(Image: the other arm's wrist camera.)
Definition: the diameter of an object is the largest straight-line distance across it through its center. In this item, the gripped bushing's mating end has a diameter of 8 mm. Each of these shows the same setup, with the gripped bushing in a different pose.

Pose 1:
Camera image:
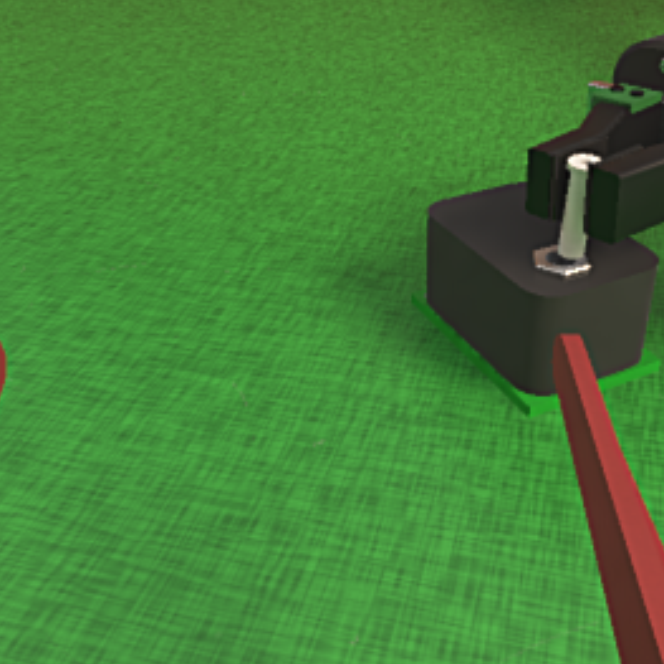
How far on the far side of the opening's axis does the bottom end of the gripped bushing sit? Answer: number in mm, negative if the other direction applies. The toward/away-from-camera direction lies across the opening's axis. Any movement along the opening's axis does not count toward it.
+4
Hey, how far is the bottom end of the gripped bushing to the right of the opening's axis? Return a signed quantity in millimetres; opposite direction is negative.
+3

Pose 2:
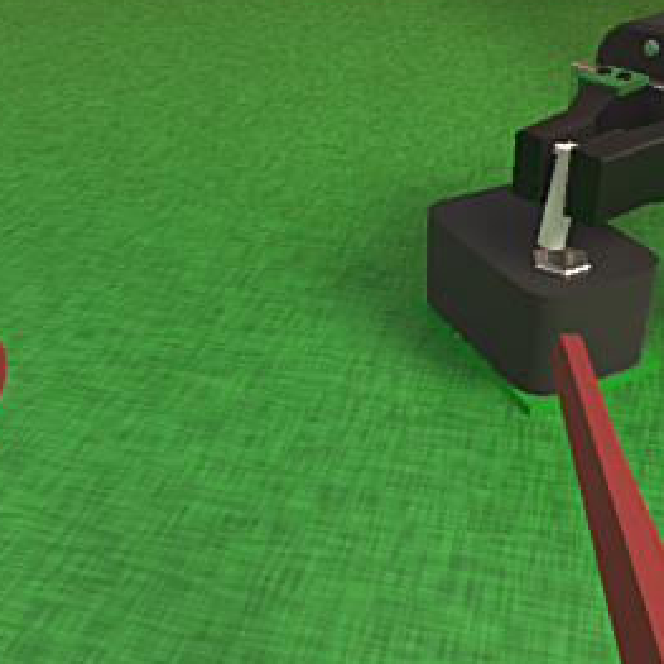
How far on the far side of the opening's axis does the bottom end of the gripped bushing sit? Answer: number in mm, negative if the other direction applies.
0
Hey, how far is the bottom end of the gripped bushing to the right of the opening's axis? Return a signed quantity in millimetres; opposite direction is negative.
-4

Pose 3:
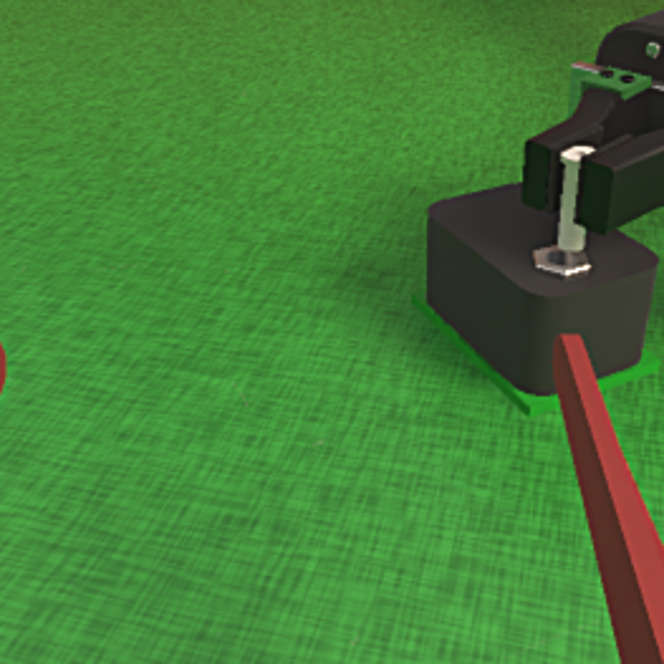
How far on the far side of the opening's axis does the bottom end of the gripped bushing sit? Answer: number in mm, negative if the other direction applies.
+4
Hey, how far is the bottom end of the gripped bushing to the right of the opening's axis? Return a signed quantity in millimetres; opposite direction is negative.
+2

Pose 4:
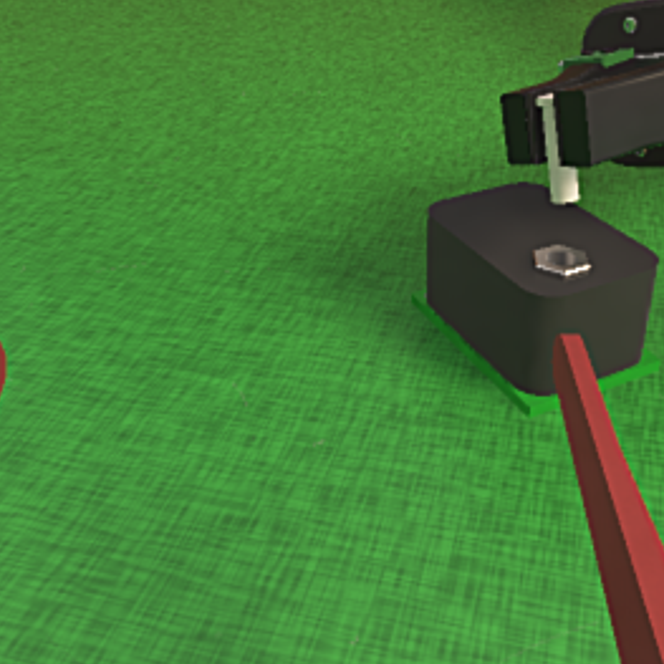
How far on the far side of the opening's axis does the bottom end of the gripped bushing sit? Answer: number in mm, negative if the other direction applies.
0
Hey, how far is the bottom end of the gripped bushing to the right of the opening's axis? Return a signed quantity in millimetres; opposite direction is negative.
-1

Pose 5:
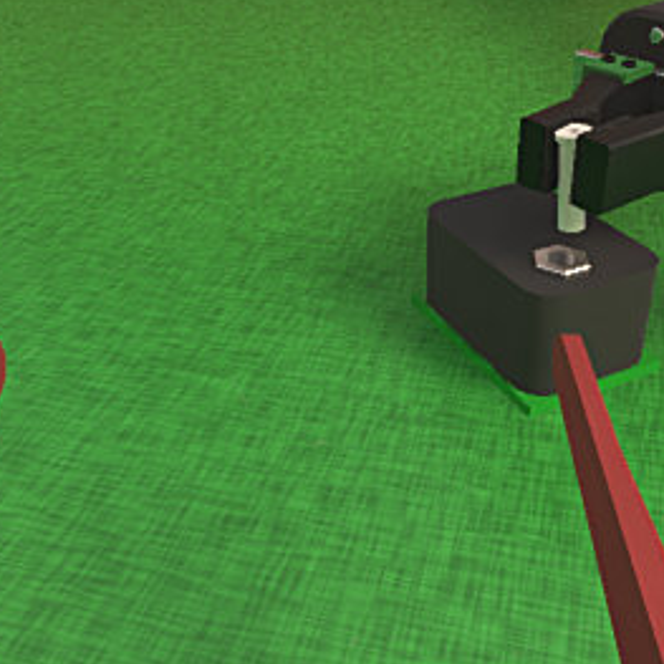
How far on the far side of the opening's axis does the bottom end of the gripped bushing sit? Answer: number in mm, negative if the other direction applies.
+2
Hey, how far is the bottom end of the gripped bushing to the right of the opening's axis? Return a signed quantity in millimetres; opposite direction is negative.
+2

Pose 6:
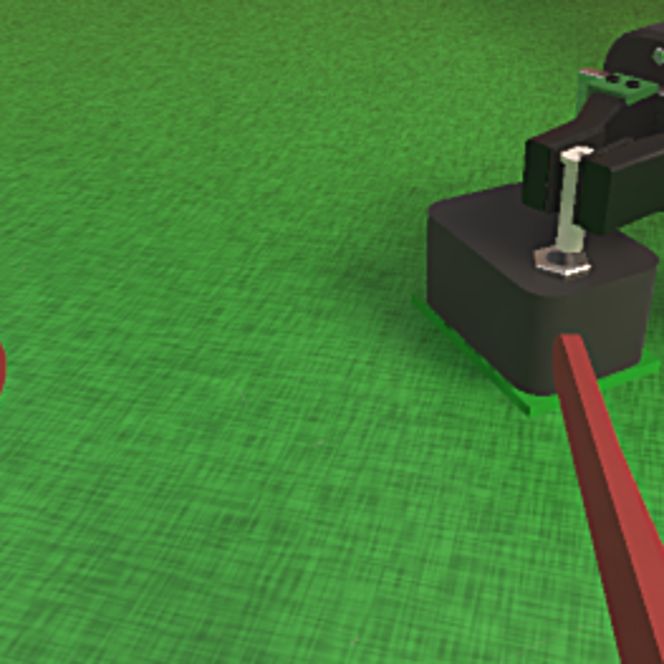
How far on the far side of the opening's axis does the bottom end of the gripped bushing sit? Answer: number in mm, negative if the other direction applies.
+3
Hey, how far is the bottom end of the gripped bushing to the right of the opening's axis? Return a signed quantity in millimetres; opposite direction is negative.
+2

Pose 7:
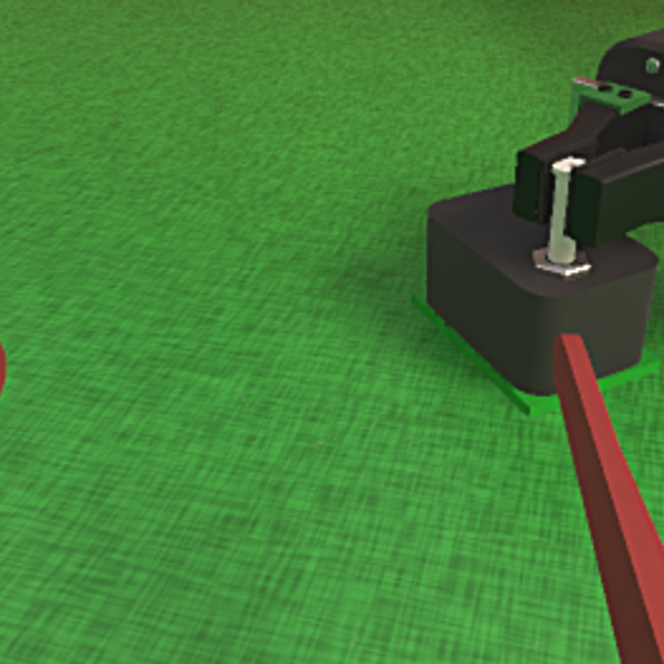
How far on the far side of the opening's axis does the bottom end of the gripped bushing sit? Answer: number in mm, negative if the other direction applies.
0
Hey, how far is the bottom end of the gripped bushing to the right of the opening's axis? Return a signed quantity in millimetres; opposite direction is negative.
0

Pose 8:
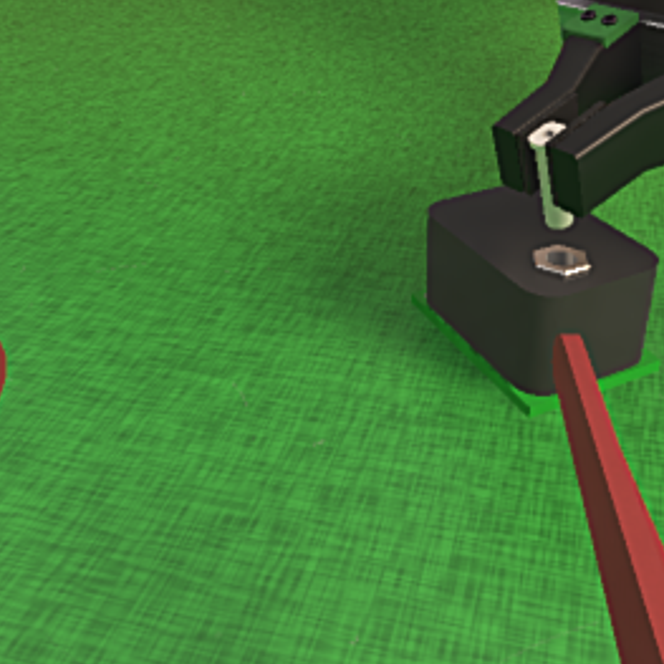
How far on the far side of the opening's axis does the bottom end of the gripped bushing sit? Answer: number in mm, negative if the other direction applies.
-2
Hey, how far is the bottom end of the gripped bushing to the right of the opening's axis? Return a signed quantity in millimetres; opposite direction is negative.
-2
